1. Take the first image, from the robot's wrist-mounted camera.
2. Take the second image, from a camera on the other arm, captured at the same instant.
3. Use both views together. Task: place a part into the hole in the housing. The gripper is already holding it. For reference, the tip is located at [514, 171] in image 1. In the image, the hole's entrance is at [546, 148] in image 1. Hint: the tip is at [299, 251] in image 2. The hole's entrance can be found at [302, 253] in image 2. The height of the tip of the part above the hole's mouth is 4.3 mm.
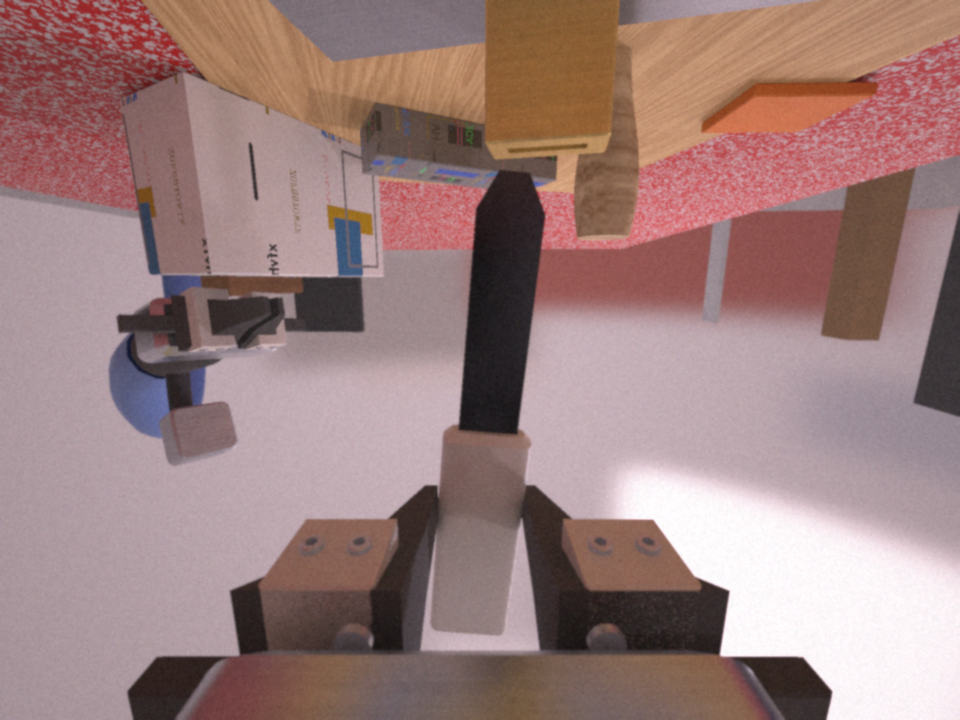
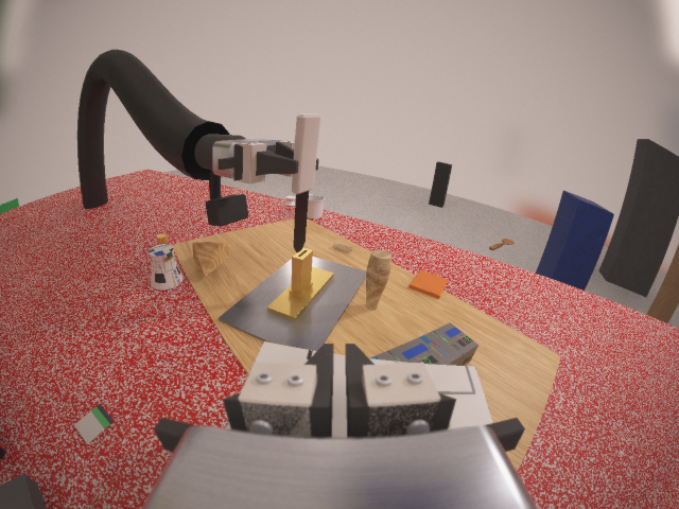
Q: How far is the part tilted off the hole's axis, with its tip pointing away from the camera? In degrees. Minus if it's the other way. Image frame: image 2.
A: 7

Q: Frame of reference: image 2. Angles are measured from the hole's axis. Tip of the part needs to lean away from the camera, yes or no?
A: No

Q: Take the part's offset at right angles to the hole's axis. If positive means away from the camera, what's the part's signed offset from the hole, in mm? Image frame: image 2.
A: -5.4 mm

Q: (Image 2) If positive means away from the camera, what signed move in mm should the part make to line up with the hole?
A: +5.4 mm

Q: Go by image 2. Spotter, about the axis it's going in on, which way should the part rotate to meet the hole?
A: Counterclockwise

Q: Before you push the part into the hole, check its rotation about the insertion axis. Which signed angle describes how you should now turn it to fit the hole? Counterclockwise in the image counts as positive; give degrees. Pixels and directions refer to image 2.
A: +12°

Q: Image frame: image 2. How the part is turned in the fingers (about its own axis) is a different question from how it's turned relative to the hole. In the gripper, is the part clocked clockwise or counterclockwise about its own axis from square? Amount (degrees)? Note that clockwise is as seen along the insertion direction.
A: 0°

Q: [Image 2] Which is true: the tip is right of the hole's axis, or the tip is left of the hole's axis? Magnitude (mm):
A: 3.7 mm left

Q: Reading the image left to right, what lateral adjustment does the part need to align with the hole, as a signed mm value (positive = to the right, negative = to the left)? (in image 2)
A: +3.7 mm

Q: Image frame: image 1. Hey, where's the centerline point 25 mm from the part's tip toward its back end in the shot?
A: [502, 290]

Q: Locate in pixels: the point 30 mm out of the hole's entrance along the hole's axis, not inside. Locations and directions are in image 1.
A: [542, 295]

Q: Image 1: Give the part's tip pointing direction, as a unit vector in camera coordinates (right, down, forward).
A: [0.09, -0.96, -0.28]

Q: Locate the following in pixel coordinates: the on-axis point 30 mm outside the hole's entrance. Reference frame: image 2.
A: [304, 224]

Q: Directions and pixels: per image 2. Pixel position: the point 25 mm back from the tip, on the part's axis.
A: [300, 228]

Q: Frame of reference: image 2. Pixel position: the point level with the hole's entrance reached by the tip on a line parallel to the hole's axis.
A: [298, 255]

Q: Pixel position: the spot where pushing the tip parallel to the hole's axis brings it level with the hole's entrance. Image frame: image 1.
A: [515, 149]
